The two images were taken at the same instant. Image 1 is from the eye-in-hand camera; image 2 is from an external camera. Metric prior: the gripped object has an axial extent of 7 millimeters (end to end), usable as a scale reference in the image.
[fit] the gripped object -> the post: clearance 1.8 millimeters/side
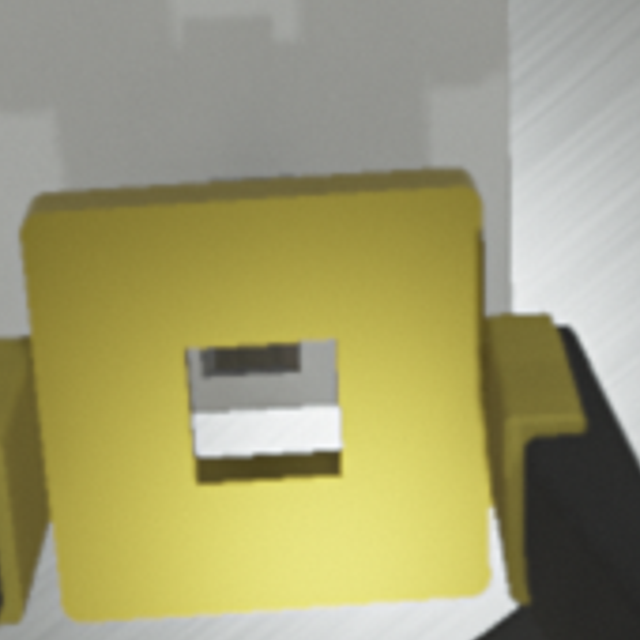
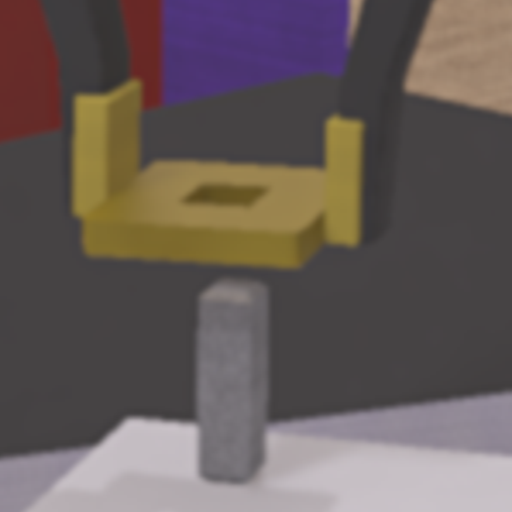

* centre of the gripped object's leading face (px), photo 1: (264, 385)
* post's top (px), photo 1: (247, 335)
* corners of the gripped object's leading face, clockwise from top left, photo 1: (24, 192), (474, 164), (484, 564), (69, 590)
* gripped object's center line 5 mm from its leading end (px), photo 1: (264, 406)
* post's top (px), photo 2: (233, 285)
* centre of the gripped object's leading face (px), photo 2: (226, 229)
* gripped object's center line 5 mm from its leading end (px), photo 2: (225, 203)
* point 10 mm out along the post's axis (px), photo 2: (234, 232)
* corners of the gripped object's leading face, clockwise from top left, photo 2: (80, 255), (159, 193), (365, 205), (300, 269)
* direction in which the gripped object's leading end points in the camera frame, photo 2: [-0.01, 0.97, 0.24]
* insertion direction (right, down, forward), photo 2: [-0.04, 0.97, 0.22]
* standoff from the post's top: 10.1 mm
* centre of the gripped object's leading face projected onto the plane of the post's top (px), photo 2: (226, 282)
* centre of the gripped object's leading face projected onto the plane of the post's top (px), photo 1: (265, 343)
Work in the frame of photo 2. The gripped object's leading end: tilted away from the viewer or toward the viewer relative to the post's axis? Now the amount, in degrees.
away, 1 degree
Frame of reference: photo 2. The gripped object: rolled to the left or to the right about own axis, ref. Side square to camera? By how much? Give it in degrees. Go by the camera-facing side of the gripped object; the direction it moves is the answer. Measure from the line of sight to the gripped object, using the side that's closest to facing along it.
left, 19 degrees
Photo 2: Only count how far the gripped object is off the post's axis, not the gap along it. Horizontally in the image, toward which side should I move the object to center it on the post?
The right.
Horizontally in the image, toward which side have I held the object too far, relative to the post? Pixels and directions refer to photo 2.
The left.
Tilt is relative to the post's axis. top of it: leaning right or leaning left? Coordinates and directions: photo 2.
left
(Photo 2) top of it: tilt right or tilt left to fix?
right
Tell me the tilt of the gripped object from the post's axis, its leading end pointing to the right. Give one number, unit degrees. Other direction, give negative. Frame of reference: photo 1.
-2
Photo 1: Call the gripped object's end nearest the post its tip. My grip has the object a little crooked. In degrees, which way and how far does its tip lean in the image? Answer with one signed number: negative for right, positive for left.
2°
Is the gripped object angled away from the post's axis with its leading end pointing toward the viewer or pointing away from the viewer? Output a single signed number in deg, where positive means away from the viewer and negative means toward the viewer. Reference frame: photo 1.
+1
